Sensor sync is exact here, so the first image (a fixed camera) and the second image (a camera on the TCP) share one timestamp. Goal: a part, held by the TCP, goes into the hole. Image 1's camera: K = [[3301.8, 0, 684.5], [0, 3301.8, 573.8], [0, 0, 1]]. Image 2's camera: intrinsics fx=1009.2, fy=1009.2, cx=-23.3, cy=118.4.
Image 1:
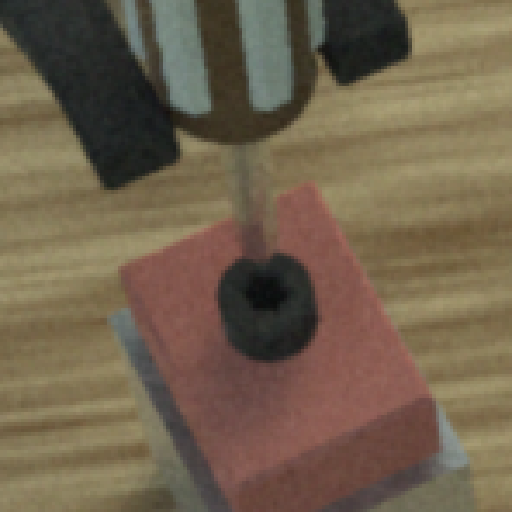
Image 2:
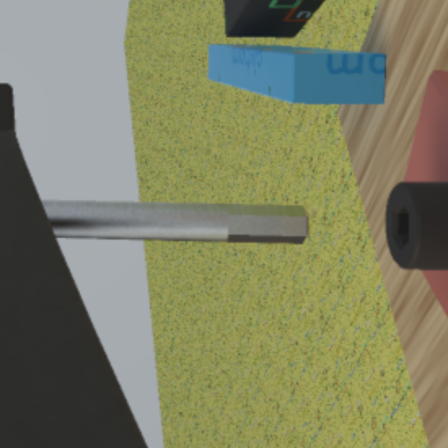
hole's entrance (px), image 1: (265, 291)
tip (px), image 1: (258, 244)
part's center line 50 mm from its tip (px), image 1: (225, 15)
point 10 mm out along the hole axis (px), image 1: (255, 250)
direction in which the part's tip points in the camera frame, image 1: [-0.06, 0.35, 0.94]
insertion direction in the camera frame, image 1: [-0.01, 0.39, 0.92]
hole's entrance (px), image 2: (400, 225)
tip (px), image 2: (305, 224)
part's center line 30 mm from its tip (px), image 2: (69, 219)
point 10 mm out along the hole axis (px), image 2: (320, 224)
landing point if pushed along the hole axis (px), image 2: (398, 225)
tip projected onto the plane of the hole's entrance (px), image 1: (269, 293)
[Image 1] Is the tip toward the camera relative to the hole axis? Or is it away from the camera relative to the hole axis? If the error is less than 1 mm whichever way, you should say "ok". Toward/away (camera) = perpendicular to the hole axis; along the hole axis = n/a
ok
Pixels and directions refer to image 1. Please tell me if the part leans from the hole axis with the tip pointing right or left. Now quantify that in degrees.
left, 1.9 degrees
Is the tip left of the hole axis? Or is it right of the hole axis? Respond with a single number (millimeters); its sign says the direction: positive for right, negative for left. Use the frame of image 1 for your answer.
0.5
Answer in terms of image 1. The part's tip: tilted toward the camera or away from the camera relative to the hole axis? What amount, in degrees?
away, 2.8 degrees
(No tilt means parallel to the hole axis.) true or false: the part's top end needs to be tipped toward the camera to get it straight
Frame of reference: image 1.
false
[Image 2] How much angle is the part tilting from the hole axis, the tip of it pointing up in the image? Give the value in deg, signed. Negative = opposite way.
-0.9
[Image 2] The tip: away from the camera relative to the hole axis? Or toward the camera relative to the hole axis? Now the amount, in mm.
away, 0.6 mm
